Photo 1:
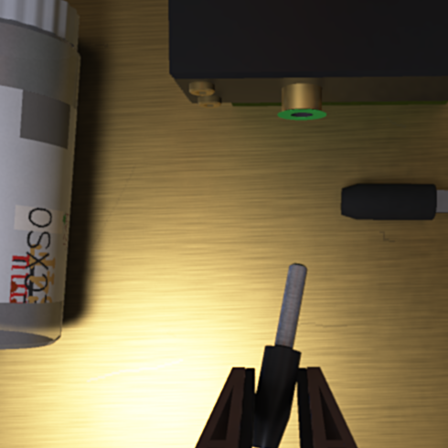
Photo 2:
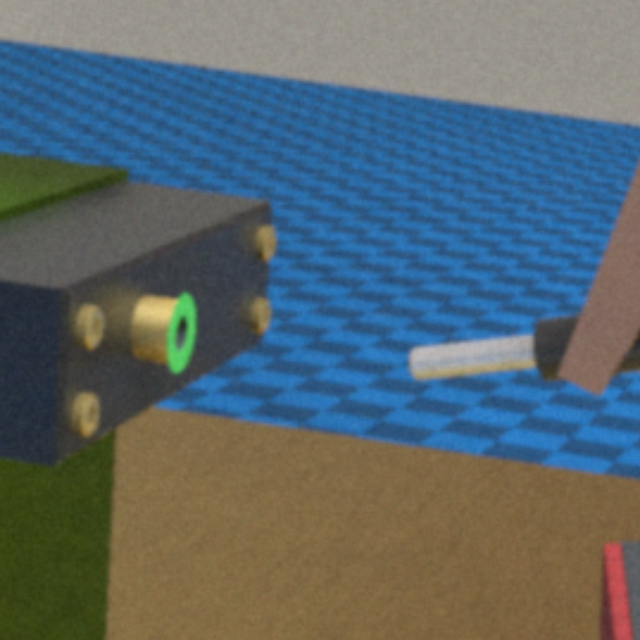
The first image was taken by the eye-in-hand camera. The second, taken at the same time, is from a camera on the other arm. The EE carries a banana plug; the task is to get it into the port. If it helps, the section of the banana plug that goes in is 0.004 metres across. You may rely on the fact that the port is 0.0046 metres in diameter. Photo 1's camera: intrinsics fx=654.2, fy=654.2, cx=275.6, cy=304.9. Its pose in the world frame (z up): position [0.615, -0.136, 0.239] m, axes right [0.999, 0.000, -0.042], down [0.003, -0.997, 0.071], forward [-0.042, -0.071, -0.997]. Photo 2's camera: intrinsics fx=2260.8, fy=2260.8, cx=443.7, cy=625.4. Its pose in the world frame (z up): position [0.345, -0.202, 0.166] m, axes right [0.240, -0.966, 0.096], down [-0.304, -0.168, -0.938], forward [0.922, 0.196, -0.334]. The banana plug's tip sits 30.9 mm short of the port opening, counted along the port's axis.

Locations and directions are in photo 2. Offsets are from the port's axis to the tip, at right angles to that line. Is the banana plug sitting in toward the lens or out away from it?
in
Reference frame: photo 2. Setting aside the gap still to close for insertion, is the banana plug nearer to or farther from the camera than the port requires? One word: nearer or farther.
nearer
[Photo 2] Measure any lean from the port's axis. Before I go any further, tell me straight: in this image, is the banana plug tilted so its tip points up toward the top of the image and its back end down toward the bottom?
No
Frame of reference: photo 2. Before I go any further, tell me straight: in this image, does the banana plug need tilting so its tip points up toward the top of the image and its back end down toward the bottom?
Yes
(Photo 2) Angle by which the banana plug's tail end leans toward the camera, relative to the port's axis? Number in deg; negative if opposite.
14
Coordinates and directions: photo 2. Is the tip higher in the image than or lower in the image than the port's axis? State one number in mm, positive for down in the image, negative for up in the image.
0
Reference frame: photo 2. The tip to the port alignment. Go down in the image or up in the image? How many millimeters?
0 mm
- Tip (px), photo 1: [298, 265]
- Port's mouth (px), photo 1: [301, 114]
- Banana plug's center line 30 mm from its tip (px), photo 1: [272, 408]
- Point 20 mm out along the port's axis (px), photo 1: [301, 212]
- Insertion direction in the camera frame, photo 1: [0.00, -1.00, -0.07]
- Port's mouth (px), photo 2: [181, 333]
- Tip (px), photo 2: [412, 364]
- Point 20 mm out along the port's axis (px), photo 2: [330, 356]
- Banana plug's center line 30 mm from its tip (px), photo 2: [637, 339]
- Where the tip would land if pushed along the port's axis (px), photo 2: [179, 329]
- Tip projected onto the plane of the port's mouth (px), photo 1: [299, 114]
